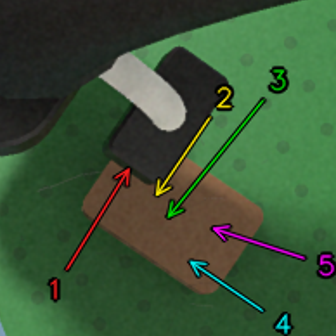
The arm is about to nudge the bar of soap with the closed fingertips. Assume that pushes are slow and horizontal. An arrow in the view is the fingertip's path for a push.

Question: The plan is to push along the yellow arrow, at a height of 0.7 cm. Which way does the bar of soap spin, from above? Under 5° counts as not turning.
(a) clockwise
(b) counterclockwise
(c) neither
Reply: b
